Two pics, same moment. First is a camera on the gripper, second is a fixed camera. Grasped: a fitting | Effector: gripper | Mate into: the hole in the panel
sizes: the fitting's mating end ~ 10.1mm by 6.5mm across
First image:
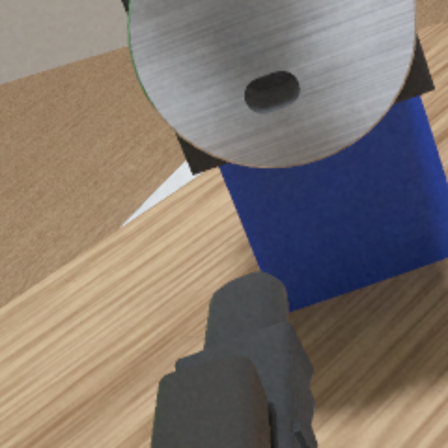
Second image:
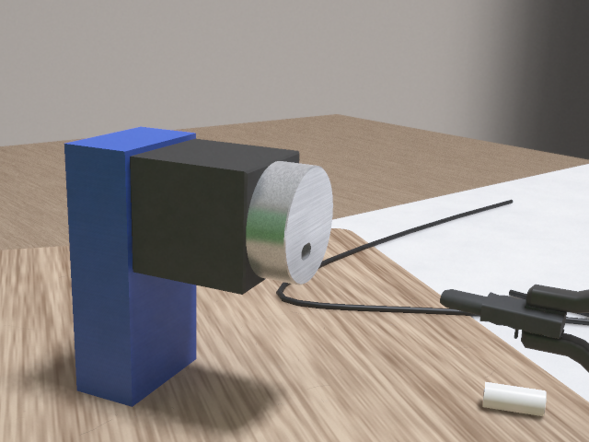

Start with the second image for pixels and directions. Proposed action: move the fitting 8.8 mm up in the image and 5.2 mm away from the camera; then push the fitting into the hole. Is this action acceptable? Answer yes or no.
No. Swing the fitting's tail end 2 deg up in the image and 2 deg away from the camera, pivoting on its tip. Twist it 4 deg clockwise, as seen from its tail end. Then make that move, and slide it straight in.
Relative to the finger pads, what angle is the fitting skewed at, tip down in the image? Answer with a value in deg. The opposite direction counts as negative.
-1
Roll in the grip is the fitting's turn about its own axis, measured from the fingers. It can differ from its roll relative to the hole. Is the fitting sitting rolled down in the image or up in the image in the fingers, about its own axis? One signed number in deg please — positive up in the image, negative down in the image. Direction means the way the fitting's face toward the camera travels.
-6
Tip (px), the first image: [249, 290]
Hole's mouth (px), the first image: [272, 92]
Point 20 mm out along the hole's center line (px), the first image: [276, 122]
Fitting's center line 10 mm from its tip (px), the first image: [246, 331]
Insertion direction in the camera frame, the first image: [-0.02, -0.30, 0.95]
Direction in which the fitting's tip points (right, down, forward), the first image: [0.03, -0.33, 0.94]
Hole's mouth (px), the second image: [306, 251]
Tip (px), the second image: [442, 296]
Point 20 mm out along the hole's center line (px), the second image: [347, 258]
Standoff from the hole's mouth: 66.0 mm
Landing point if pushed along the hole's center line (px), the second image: [298, 269]
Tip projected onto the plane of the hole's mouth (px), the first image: [244, 136]
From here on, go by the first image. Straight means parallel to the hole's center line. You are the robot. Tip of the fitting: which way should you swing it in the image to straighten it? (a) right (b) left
b
